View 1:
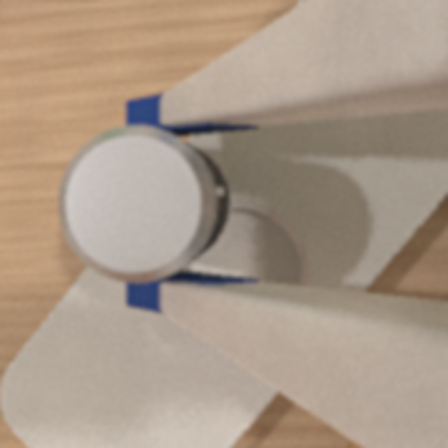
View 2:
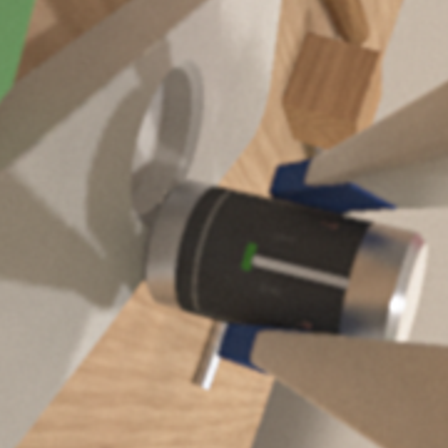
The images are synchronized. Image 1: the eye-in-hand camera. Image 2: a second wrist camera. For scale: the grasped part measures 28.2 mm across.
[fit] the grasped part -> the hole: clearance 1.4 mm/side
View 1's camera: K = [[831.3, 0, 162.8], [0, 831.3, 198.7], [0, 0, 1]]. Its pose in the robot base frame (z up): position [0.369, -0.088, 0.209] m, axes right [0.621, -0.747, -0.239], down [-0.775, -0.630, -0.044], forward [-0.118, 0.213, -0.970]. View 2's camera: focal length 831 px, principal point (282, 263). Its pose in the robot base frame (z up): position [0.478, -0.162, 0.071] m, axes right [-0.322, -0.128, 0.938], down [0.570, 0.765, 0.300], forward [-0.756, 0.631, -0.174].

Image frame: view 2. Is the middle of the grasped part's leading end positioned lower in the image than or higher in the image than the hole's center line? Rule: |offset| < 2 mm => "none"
Lower

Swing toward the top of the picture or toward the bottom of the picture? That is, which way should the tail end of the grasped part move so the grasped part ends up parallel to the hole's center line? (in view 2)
Down

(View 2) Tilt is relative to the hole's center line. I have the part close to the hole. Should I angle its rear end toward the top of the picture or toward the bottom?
Bottom

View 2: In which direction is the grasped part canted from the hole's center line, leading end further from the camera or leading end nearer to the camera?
Further

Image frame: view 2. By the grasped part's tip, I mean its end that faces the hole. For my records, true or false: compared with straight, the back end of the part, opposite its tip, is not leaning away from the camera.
True

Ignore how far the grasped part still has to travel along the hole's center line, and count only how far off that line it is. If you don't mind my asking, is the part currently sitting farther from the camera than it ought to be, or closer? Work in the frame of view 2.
farther

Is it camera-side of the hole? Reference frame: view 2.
No.
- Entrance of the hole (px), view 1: (235, 272)
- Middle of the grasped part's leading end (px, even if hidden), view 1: (173, 202)
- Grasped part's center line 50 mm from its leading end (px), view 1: (136, 204)
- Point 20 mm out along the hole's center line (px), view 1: (221, 276)
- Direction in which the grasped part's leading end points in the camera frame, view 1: [0.14, 0.00, 0.99]
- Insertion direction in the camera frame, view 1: [0.24, 0.04, 0.97]
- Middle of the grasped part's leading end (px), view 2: (169, 240)
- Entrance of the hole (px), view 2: (170, 144)
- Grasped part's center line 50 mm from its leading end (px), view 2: (392, 297)
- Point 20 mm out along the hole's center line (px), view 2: (261, 171)
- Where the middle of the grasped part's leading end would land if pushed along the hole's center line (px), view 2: (159, 237)
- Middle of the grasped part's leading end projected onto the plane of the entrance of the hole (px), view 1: (175, 203)
